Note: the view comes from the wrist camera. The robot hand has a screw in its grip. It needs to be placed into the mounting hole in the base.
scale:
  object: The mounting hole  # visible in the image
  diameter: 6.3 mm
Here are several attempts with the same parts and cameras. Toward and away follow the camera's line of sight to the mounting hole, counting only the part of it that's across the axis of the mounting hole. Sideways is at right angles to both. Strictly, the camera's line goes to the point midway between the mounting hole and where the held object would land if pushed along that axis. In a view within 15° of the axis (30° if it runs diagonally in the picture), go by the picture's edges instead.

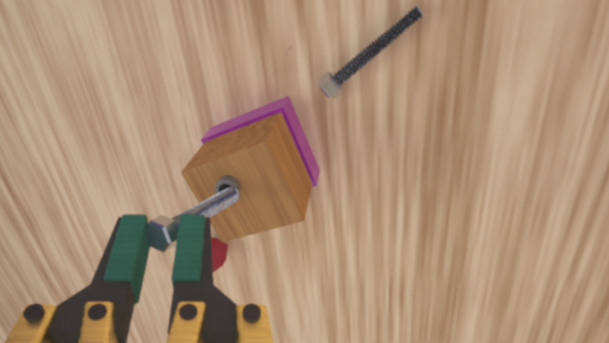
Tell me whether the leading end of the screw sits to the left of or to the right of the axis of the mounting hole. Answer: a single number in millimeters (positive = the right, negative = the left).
+3
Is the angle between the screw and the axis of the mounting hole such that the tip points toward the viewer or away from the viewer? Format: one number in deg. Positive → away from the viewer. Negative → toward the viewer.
+2
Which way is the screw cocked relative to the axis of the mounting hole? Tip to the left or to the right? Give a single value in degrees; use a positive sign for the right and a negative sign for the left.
+19
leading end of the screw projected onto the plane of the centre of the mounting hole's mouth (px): (234, 192)

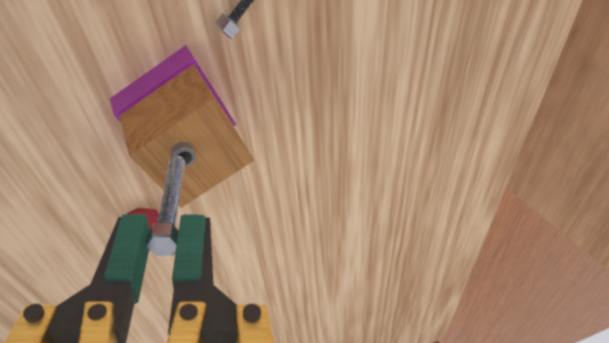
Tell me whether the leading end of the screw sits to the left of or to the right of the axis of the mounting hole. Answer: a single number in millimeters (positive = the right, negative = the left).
-3
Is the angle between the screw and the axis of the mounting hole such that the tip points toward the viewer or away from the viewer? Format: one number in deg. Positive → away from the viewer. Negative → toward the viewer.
+6
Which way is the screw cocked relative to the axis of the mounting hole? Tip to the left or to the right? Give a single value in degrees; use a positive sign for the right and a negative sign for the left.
+18
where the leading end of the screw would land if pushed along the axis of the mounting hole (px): (175, 157)
